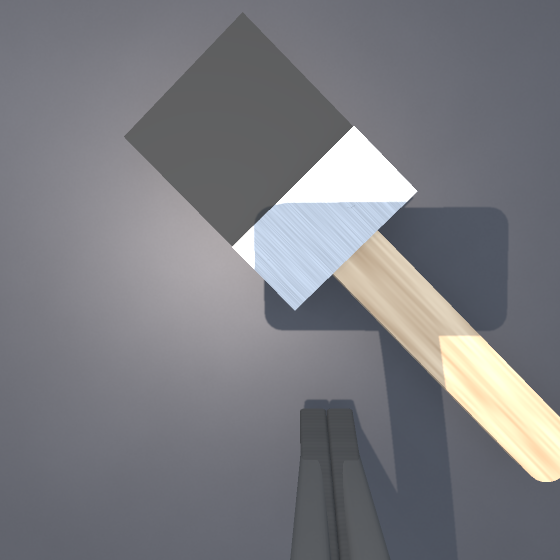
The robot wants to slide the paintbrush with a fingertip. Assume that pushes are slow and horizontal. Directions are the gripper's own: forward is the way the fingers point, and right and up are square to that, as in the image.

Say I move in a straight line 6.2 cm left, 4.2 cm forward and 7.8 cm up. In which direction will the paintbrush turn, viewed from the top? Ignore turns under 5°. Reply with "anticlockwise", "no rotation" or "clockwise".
no rotation
